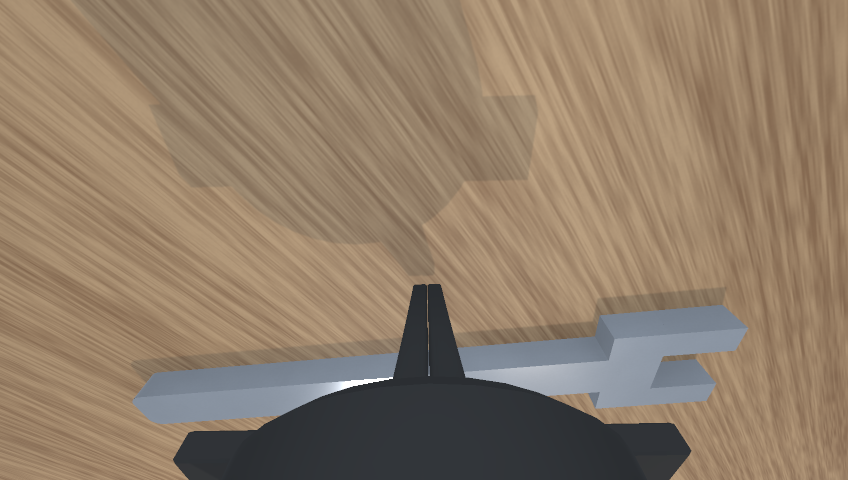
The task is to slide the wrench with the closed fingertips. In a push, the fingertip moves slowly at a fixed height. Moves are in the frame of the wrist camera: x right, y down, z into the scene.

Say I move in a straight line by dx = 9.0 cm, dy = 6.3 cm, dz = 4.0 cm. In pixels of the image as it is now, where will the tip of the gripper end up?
[616, 409]

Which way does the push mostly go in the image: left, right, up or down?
right

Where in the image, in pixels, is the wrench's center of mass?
[444, 376]

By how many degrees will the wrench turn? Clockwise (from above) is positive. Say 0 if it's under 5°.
19

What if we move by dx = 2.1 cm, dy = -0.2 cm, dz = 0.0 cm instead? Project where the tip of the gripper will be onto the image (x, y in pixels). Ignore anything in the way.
[485, 283]

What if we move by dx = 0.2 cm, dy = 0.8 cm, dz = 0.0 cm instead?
[432, 312]
